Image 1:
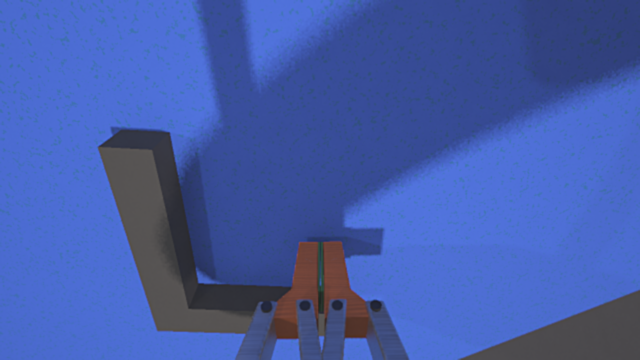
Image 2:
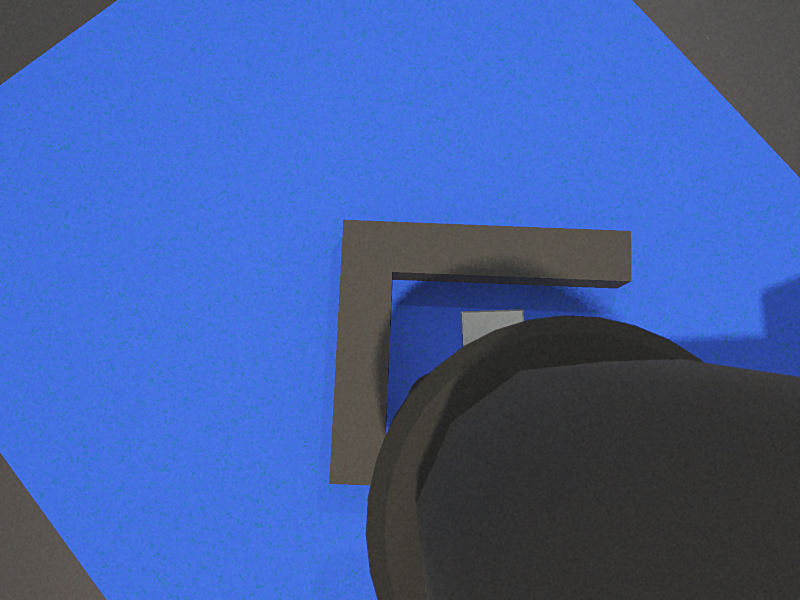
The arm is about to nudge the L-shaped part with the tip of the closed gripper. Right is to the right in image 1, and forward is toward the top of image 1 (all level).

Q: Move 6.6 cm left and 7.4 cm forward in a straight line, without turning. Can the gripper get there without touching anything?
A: No.
